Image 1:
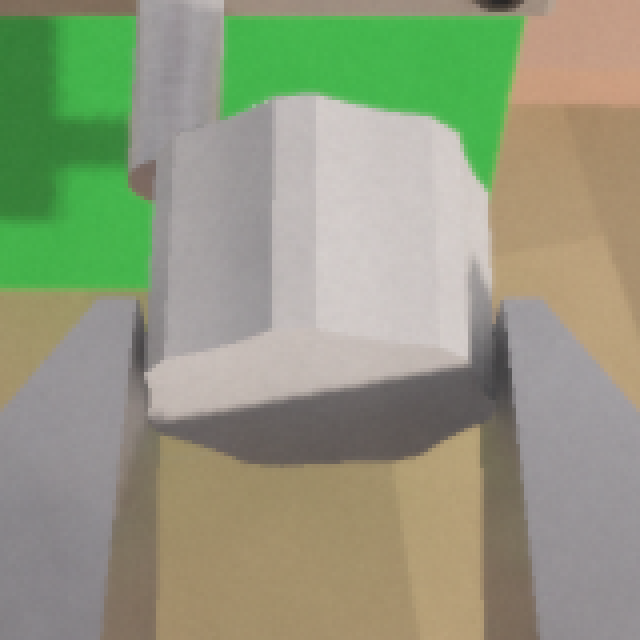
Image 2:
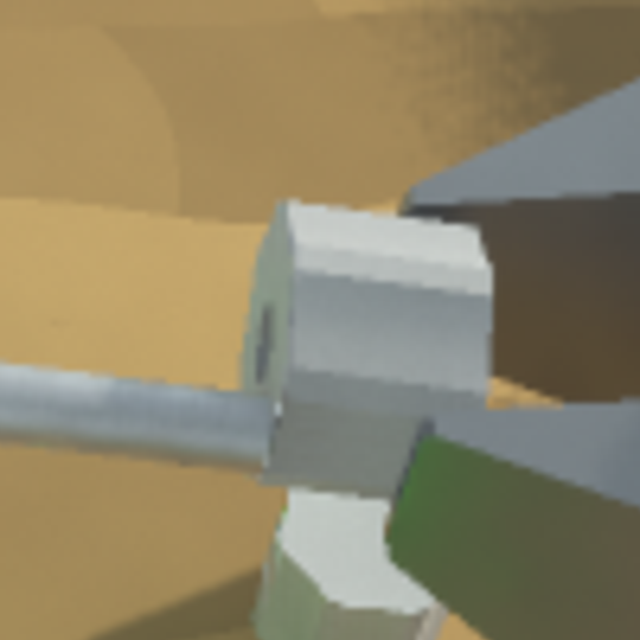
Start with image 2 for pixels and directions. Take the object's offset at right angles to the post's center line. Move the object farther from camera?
No
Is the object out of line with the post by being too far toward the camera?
No
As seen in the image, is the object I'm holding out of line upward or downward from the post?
upward
